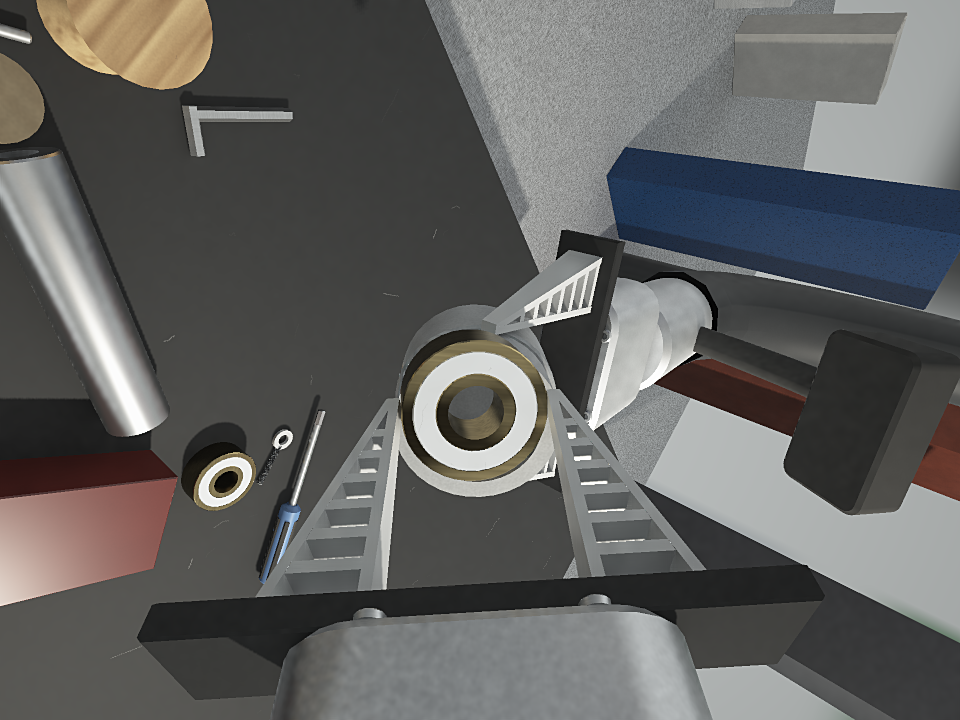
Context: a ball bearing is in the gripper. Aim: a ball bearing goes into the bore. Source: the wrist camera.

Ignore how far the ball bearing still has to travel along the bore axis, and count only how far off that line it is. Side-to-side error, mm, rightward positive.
-2.3 mm

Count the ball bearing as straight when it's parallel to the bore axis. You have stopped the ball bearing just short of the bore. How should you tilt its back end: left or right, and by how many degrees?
Left, 8°

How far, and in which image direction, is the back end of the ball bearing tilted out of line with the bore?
8° to the right

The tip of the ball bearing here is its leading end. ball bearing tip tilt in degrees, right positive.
-8

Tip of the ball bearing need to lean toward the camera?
Yes

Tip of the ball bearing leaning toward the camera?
No

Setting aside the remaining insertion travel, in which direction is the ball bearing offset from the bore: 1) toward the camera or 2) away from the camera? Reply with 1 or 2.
1

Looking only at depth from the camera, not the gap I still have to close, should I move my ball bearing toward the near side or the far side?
Toward the far side.
